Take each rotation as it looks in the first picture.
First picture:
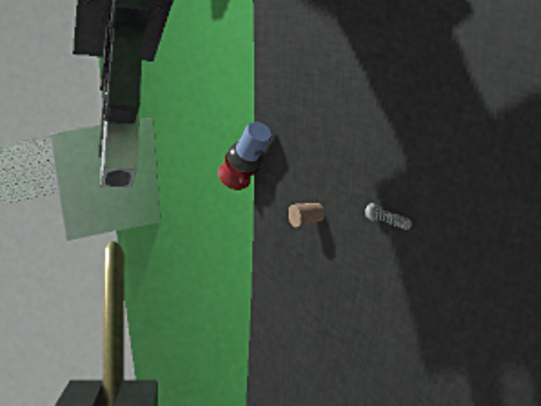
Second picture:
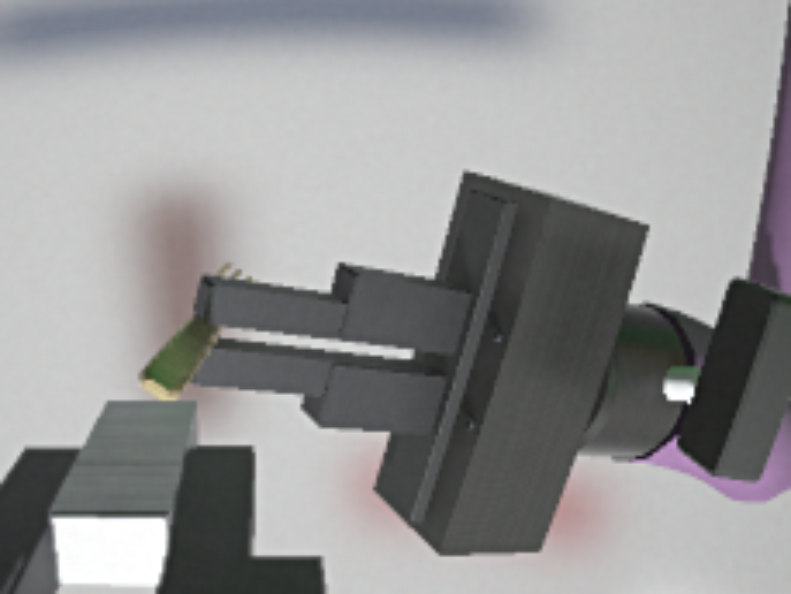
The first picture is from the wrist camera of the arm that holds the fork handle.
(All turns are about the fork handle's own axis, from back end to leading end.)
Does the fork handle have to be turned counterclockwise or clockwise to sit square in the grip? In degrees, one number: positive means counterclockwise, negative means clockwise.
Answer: -19
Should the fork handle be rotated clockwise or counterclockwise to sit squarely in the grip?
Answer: clockwise
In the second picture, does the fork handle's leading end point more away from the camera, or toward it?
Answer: toward
